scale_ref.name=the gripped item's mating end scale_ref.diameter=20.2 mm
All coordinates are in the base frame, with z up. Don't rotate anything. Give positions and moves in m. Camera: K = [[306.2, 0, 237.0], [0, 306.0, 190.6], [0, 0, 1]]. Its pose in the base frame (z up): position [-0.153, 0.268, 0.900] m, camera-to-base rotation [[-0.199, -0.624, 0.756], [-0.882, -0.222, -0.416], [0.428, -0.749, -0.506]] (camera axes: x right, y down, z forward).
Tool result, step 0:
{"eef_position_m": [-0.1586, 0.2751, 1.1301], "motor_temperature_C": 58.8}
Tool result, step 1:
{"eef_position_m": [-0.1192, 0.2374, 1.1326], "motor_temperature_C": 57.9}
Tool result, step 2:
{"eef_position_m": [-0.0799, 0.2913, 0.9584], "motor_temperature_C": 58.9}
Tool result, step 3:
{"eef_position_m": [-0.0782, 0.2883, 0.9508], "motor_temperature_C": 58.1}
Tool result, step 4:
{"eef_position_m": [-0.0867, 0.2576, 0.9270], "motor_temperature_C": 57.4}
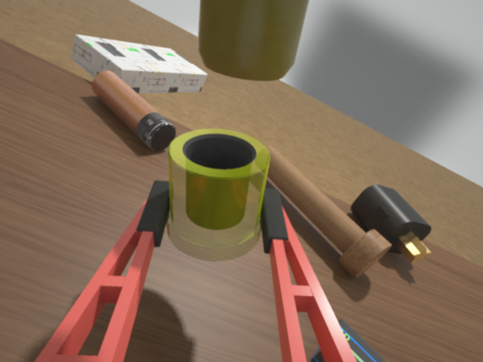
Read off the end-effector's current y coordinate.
0.2576 m
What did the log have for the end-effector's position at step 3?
[-0.0782, 0.2883, 0.9508]
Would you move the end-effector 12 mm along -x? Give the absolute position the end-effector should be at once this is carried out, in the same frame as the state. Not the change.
[-0.0987, 0.2576, 0.9270]
